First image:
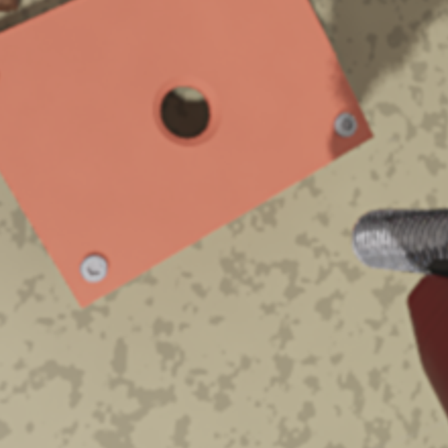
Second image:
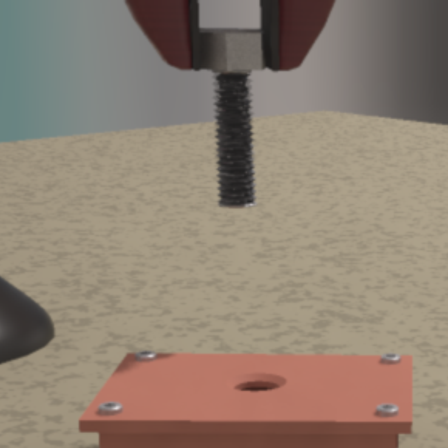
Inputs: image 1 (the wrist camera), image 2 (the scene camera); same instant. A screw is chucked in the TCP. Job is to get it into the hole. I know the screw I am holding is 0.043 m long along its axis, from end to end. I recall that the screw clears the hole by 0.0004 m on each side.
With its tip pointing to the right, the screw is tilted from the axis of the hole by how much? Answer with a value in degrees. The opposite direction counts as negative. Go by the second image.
0.7
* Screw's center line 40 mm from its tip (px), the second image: [230, 42]
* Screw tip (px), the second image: [237, 205]
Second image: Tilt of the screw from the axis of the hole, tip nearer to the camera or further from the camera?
Nearer
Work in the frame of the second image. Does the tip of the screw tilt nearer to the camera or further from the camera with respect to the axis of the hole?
Nearer
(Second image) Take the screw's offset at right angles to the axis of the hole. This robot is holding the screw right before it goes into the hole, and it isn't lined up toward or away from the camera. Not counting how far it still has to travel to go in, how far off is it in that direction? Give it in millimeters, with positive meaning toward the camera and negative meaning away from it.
-33.9 mm
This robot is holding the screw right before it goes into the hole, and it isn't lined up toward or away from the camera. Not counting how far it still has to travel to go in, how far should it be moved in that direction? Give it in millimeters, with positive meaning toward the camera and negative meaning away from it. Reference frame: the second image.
+33.9 mm
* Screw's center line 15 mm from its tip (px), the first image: [426, 241]
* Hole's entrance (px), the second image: [256, 382]
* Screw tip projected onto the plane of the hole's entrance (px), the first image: [295, 237]
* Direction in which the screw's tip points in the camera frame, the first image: [-0.39, -0.04, 0.92]
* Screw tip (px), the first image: [376, 238]
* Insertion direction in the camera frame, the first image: [-0.36, -0.01, 0.93]
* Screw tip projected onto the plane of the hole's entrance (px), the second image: [241, 343]
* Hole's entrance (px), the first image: [187, 111]
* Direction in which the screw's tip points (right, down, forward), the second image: [-0.02, 0.97, 0.26]
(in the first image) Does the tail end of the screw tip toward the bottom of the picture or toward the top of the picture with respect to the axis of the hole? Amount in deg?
Down, 1.8°
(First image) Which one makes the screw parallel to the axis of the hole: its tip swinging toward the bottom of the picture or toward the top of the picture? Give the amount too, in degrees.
Down, 1.8°
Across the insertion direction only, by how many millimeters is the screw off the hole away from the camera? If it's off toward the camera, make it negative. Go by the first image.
+16.3 mm
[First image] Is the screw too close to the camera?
No.
